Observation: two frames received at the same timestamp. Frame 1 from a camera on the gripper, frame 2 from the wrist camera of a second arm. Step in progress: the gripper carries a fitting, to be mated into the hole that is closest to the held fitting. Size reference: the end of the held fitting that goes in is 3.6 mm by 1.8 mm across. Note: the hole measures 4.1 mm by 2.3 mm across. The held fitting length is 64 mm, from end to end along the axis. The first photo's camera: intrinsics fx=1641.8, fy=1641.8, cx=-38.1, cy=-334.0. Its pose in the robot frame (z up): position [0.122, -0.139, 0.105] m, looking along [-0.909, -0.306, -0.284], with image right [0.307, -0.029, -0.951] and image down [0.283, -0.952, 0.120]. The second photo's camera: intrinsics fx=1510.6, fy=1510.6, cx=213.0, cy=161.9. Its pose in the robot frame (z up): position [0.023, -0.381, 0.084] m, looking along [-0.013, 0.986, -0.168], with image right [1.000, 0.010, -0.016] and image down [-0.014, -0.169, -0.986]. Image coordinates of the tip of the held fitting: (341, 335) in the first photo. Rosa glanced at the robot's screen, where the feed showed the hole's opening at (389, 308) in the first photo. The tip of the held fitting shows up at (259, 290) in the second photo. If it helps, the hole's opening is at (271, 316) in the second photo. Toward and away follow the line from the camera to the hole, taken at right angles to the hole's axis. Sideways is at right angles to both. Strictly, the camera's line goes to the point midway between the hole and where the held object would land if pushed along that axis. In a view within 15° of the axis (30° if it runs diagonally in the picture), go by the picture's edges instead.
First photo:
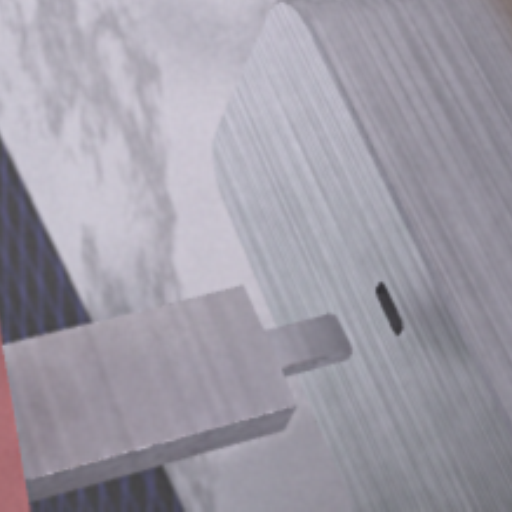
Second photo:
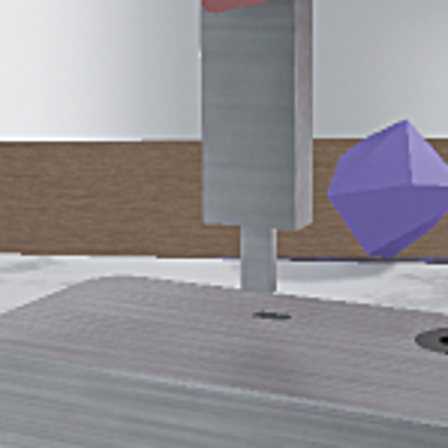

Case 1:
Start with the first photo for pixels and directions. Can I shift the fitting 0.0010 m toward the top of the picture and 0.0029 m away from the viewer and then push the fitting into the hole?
Not yet. That move goes the wrong way. Roll the fitting 4° clockwise, as seen from its tail end. Move the fitting 0.0010 m toward the top of the picture and 0.0029 m toward the viewer. Then push it straight in.
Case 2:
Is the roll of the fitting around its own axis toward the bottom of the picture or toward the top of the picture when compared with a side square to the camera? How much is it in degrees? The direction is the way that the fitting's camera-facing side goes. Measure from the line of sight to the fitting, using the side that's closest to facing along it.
Up, 21°
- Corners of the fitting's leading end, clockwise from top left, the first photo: (334, 310), (354, 351), (348, 362), (328, 320)
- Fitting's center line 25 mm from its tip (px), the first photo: (53, 412)
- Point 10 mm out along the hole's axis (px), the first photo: (278, 337)
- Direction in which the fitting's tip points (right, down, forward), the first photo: [0.95, -0.12, 0.28]
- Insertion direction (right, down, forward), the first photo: [0.95, -0.12, 0.28]
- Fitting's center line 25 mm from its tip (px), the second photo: (256, 44)
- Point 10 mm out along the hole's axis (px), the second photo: (270, 221)
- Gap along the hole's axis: 0.0035 m
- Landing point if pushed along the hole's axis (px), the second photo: (259, 323)
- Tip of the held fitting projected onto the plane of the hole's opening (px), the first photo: (378, 325)
